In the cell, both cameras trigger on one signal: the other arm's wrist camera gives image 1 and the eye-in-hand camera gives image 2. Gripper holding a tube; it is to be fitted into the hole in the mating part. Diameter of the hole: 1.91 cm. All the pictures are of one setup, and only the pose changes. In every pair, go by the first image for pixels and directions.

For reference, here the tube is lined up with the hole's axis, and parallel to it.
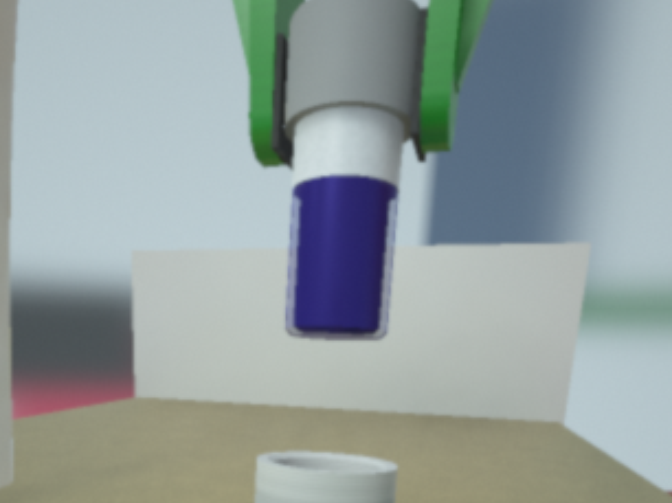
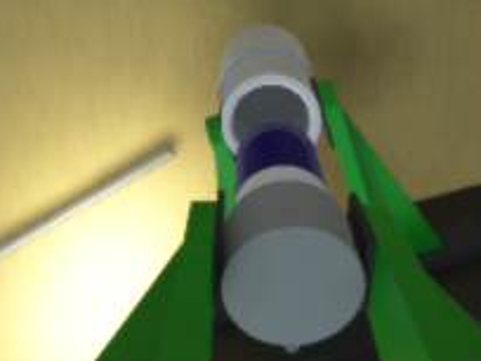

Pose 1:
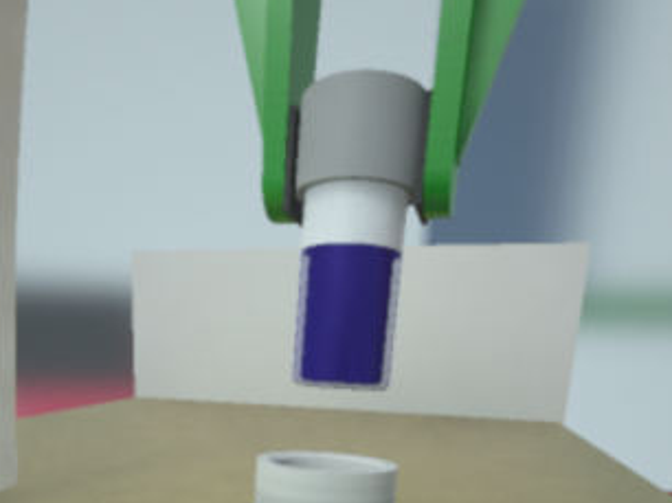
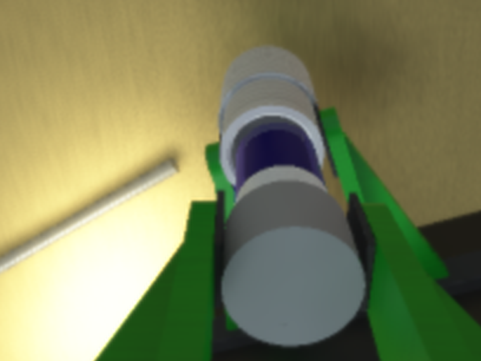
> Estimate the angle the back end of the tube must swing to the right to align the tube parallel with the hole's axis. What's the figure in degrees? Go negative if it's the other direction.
-1
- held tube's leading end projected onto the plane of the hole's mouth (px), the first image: (334, 458)

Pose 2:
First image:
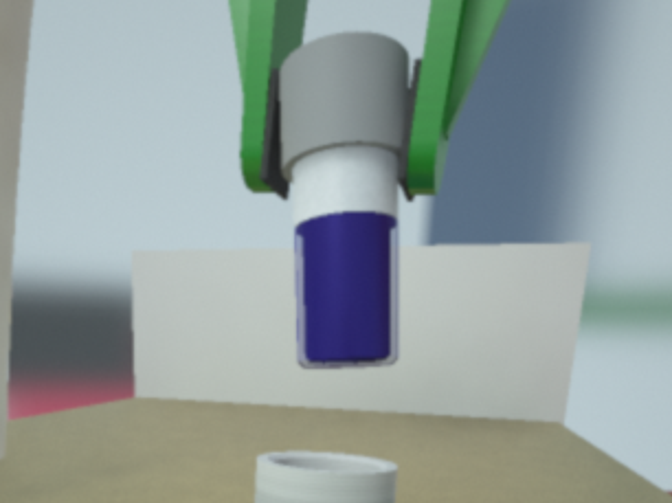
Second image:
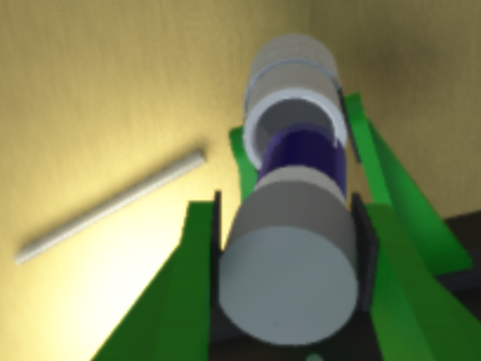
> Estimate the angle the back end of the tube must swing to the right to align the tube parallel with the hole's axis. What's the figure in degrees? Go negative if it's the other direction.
5
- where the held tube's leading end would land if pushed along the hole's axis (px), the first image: (340, 461)

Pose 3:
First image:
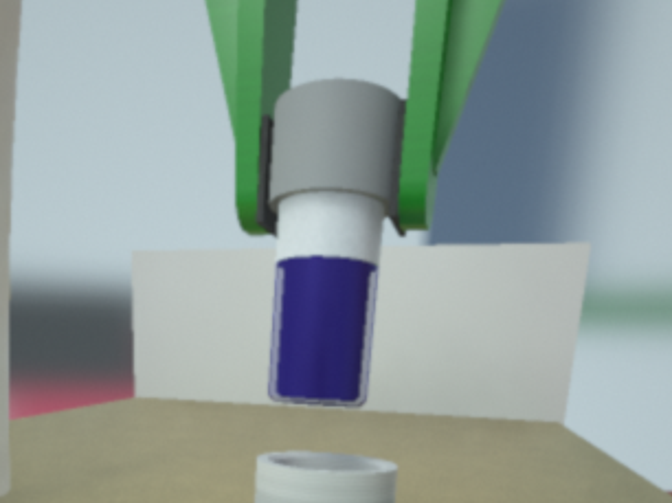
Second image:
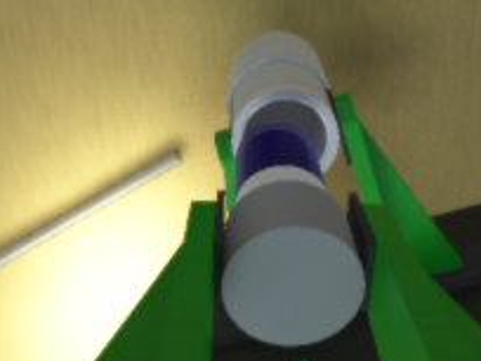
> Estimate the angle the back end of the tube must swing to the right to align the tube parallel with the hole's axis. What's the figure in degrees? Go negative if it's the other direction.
-1
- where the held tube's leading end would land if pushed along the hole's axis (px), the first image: (312, 459)

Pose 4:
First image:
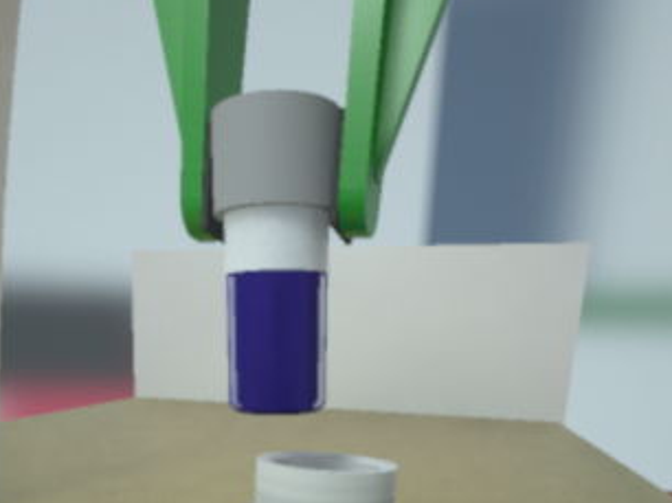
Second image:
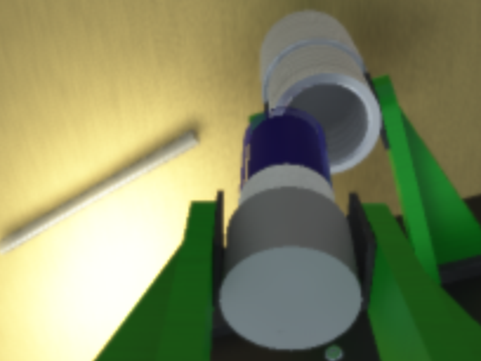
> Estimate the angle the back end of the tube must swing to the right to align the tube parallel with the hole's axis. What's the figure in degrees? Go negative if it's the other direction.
3
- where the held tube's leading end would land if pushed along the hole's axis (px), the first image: (274, 456)
